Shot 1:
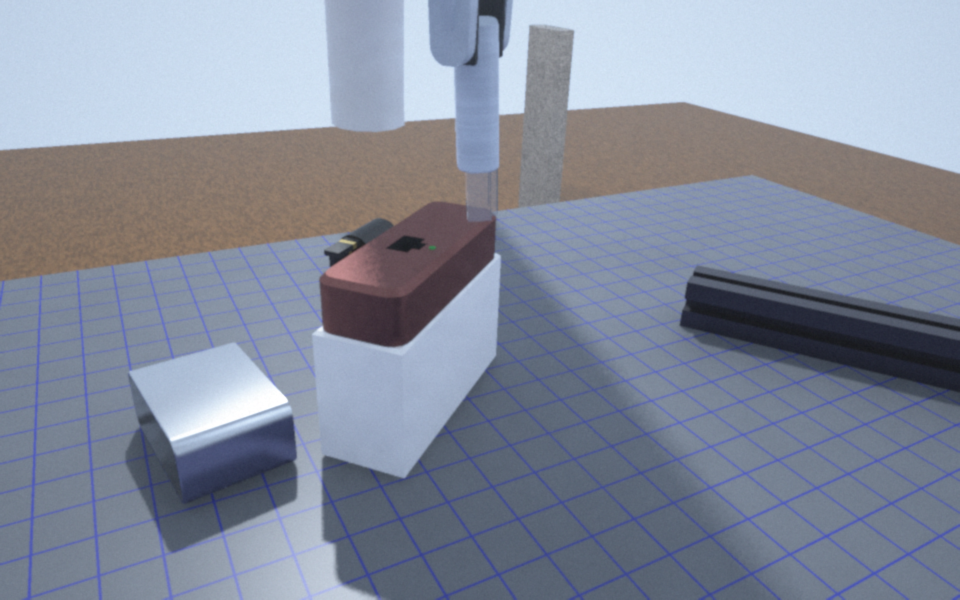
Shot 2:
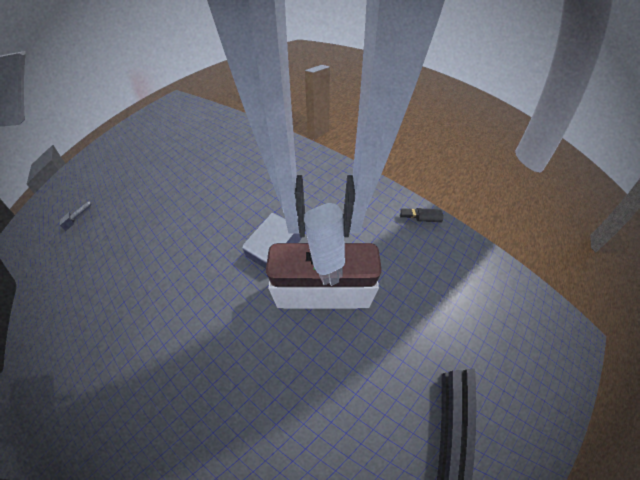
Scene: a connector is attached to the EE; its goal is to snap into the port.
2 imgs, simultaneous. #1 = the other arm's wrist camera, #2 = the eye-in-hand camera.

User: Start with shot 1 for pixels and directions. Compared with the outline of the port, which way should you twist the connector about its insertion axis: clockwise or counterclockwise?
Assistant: Twist it clockwise.
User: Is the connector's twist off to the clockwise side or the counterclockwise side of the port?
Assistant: counterclockwise
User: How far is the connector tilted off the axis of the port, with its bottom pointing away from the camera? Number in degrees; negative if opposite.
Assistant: 4
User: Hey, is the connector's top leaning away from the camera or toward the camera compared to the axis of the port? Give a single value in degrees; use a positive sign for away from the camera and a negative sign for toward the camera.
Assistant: -4
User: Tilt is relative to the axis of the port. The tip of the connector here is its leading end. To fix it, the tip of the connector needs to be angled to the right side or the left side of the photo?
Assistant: It needs to be angled to the left side.
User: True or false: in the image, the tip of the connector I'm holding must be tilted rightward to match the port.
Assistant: False
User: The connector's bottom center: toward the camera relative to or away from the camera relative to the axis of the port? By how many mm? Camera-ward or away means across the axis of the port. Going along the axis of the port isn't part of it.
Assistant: away, 1 mm
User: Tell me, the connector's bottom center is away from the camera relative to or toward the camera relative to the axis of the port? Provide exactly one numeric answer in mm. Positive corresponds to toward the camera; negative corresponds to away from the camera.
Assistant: -1
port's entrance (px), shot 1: (405,243)
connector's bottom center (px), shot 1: (478,213)
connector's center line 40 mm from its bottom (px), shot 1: (476,71)
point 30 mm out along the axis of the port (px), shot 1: (404,141)
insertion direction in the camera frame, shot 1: [-0.04, 0.90, 0.44]
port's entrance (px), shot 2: (315,256)
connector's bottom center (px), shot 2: (331,276)
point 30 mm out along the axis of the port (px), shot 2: (314,228)
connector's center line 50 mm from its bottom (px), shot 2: (323,219)
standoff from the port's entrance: 9 mm
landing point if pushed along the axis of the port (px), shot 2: (330,283)
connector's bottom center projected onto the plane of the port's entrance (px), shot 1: (477,243)
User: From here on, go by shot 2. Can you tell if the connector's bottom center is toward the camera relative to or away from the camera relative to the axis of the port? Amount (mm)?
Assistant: toward, 19 mm
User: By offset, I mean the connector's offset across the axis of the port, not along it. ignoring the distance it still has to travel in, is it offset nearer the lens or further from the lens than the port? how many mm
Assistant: nearer the lens, 19 mm
